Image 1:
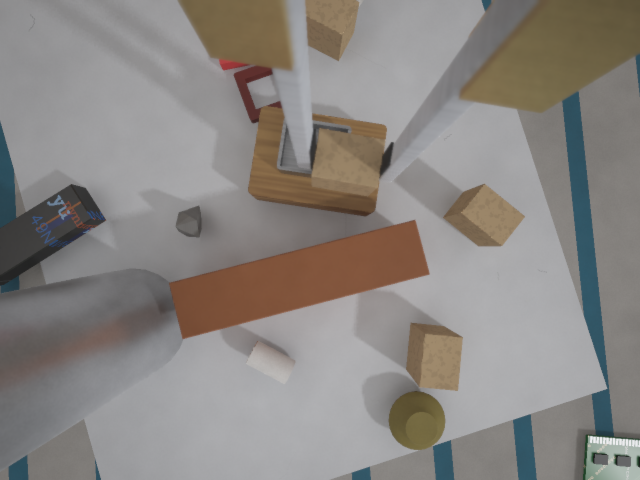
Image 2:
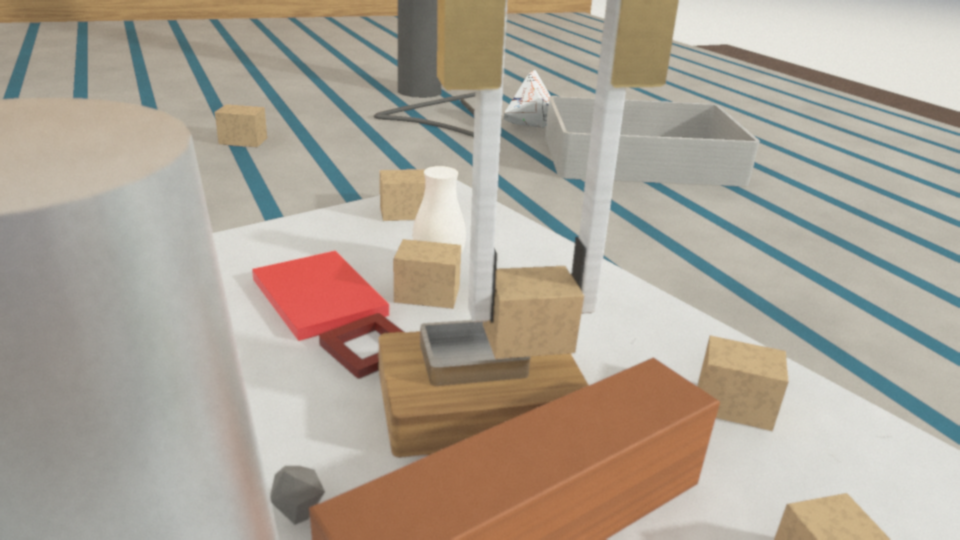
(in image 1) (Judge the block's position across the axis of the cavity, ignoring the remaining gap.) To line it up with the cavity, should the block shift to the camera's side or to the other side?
the other side
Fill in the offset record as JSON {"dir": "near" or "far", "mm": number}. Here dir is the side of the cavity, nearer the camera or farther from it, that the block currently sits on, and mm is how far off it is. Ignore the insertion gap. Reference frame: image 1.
{"dir": "near", "mm": 12}
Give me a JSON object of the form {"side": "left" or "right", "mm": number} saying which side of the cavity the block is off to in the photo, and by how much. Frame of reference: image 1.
{"side": "right", "mm": 17}
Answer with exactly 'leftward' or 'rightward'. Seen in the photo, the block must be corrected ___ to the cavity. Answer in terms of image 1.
leftward
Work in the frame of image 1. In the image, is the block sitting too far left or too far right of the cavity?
Right
